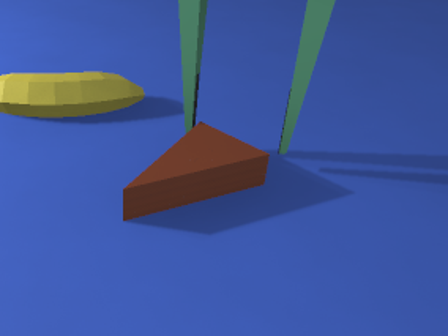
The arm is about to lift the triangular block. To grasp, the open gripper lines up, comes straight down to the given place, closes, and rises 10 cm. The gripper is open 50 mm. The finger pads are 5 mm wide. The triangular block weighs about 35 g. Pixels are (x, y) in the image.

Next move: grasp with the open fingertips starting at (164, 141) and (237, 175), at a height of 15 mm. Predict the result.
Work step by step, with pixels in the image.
Way in: clear.
The fingers overlap it by 5 mm from their tips.
Width at the pads: 34 mm
Once gripped, the pads press on it about 15° from head-on.
Weight: about 35 g
Center of mass: (198, 167), 2 mm horizontally from the middle of where it's gripped
The pads can hold that.
Answer: It's held firmly, and lifts cleanly.
